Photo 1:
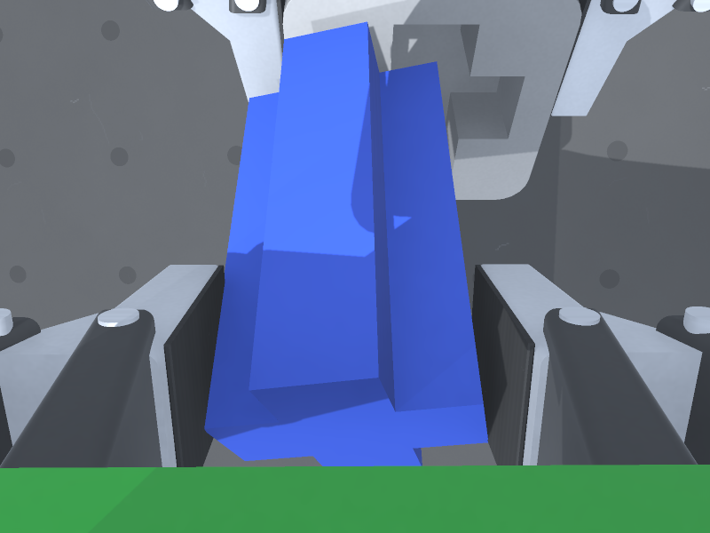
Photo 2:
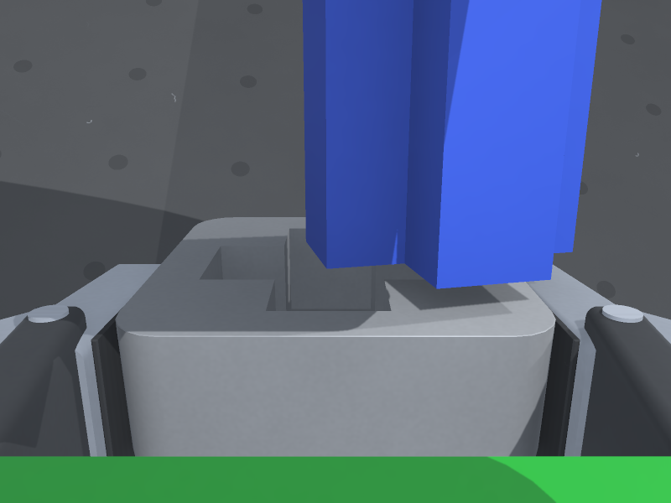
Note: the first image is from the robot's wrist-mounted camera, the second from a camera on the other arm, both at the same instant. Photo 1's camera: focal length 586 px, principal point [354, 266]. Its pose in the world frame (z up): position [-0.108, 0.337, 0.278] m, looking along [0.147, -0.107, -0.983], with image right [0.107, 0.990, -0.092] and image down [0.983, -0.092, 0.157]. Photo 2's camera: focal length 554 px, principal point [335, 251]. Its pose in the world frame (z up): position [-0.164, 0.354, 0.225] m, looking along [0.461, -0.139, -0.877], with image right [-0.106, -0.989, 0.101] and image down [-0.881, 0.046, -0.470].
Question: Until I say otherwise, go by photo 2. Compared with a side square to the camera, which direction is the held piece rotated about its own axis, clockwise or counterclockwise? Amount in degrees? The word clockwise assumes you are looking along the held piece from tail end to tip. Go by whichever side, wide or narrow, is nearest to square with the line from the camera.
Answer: counterclockwise, 24°
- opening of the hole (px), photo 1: [426, 109]
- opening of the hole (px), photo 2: [329, 261]
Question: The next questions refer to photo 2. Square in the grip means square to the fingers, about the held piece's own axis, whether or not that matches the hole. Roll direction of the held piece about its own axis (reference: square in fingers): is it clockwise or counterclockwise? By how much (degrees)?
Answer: counterclockwise, 13°
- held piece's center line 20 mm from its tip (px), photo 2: [440, 122]
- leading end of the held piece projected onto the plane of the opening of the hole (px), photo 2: [433, 265]
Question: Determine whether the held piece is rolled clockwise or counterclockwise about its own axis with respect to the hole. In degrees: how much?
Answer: counterclockwise, 13°
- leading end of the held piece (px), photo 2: [434, 246]
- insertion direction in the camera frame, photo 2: [0.00, 0.95, 0.32]
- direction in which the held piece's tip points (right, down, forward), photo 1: [-0.01, -0.83, 0.56]
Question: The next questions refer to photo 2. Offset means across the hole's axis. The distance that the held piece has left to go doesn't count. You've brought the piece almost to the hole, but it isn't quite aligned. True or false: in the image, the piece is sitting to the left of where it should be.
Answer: False
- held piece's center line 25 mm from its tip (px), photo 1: [349, 197]
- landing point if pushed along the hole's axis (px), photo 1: [349, 100]
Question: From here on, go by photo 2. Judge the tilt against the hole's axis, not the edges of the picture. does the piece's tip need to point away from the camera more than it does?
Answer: yes
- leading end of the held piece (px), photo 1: [349, 110]
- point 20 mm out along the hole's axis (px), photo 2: [329, 142]
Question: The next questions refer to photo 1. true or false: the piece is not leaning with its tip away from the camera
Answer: true
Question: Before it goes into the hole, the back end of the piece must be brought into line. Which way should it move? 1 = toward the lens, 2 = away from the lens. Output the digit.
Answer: 1
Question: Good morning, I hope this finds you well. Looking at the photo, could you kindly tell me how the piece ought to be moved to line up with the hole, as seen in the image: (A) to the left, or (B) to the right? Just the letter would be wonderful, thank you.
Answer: B
